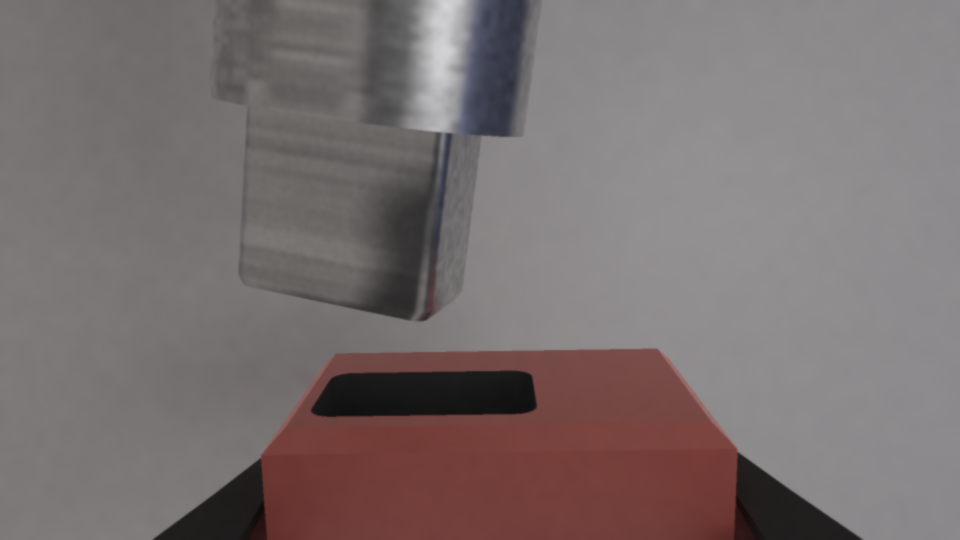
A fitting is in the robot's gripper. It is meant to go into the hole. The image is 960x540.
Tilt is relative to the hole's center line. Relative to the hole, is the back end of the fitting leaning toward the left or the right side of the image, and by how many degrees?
Toward the right side, 8 degrees

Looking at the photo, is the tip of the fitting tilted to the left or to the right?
To the left.

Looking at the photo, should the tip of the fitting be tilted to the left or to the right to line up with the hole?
To the right.

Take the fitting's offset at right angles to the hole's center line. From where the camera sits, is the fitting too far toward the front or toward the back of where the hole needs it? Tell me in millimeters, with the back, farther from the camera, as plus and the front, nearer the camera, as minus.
+2 mm

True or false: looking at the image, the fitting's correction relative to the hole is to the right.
True

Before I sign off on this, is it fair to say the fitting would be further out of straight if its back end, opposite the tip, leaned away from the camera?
No

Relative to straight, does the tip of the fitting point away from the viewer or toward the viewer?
away

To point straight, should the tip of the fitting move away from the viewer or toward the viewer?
toward
